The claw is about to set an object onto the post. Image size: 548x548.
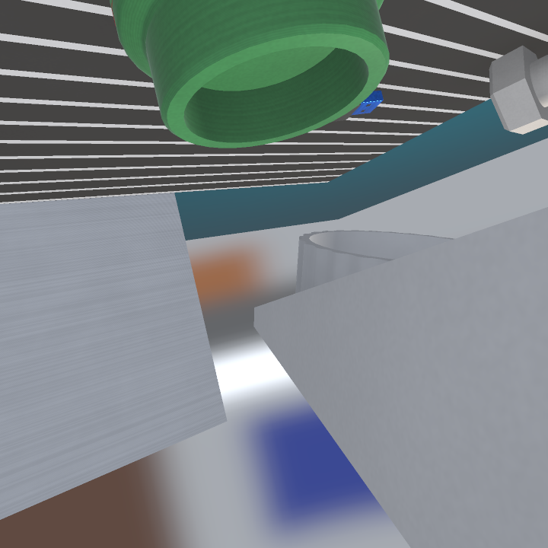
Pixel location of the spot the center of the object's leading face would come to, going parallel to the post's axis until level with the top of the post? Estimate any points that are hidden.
(372, 117)
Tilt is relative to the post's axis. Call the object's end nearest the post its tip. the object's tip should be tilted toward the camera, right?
no
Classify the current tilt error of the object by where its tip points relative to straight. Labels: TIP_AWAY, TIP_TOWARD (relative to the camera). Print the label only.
TIP_TOWARD
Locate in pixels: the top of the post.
(276, 104)
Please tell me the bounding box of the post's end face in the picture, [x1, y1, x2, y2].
[167, 33, 385, 147]
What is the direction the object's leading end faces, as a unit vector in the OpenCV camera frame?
[0.05, -0.97, -0.23]
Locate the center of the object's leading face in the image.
(403, 244)
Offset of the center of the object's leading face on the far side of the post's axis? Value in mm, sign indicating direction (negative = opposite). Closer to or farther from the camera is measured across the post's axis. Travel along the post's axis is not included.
27.0
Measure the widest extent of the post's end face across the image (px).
226
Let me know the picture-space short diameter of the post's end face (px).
99
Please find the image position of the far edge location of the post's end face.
(294, 136)
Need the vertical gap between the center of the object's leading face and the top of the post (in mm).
34.2
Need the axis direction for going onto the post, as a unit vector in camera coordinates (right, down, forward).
[-0.23, -0.97, 0.03]
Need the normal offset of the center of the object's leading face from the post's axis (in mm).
33.9
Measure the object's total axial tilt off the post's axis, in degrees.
22
